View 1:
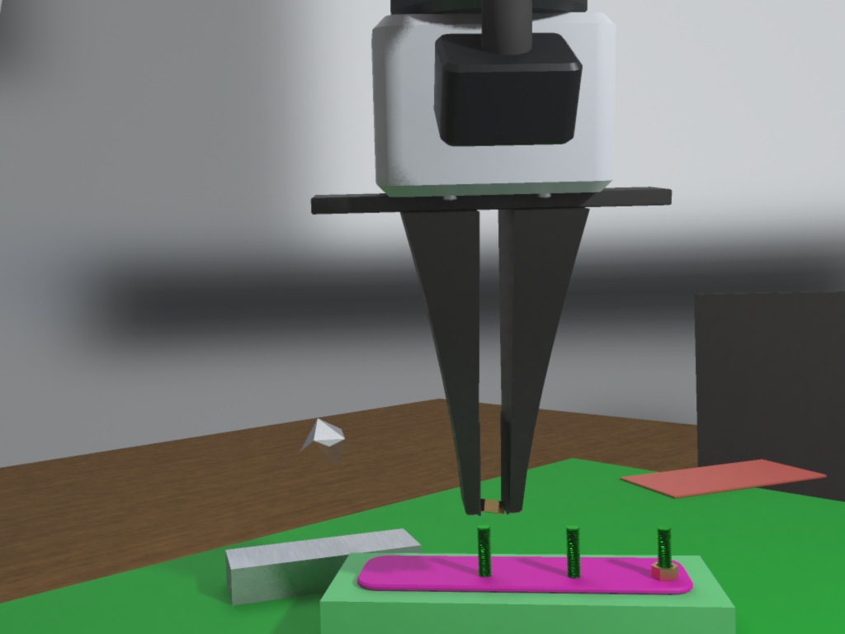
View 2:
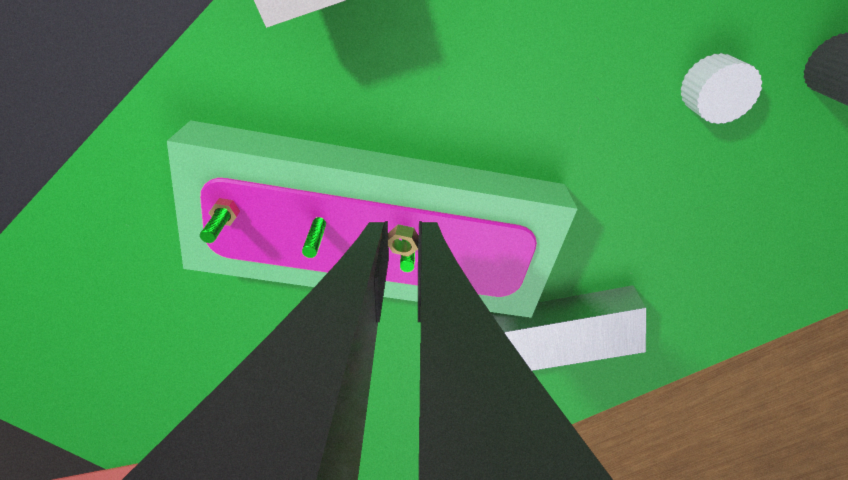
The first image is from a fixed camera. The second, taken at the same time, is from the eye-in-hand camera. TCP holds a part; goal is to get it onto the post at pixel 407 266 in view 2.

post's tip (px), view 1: (483, 526)
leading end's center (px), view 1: (490, 512)
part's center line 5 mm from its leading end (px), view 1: (492, 500)
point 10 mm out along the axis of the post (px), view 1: (483, 503)
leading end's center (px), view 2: (404, 234)
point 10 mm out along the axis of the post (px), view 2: (406, 283)
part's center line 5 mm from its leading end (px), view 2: (401, 245)
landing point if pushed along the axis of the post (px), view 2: (406, 215)
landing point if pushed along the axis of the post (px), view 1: (491, 542)
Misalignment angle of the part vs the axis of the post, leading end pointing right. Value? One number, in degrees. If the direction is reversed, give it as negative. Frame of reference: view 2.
8
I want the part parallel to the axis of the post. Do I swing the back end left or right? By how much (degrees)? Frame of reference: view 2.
8° right
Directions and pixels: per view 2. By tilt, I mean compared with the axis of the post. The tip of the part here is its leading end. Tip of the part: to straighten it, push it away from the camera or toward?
Away
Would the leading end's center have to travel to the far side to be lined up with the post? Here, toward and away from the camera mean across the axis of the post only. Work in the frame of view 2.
yes
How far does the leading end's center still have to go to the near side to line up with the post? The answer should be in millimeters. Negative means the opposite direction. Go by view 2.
-23.3
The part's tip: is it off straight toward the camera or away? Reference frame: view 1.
Toward, by 14°.
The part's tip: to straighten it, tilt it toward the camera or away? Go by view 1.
Away, by 14°.
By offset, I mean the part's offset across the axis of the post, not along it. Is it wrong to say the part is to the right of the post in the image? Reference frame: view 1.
No
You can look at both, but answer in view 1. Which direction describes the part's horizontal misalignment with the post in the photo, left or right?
Right
